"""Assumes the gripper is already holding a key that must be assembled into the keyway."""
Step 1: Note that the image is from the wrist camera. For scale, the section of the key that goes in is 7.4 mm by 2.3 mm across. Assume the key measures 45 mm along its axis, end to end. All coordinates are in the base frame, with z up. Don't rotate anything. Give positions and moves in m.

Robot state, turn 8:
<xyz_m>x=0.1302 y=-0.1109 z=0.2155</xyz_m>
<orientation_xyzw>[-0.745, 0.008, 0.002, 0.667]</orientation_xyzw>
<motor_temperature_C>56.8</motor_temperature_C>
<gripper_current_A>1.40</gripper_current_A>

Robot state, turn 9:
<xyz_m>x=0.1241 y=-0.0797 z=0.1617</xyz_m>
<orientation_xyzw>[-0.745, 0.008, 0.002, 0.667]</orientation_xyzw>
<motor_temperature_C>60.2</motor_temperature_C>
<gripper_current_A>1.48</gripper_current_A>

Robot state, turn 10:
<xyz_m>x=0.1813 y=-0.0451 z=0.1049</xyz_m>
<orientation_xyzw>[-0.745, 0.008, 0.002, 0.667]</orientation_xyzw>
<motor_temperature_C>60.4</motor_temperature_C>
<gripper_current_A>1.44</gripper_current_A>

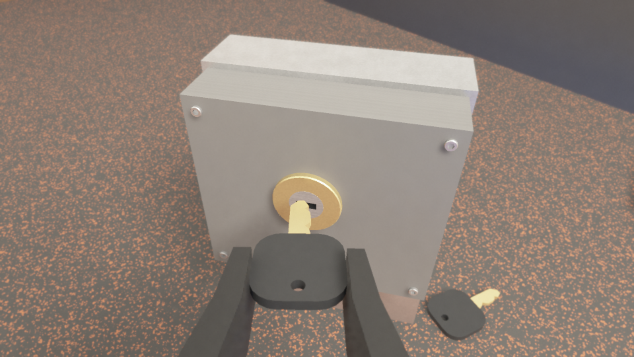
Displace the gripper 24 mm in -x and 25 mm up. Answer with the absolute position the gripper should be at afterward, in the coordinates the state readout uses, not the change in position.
x=0.1573 y=-0.0451 z=0.1299
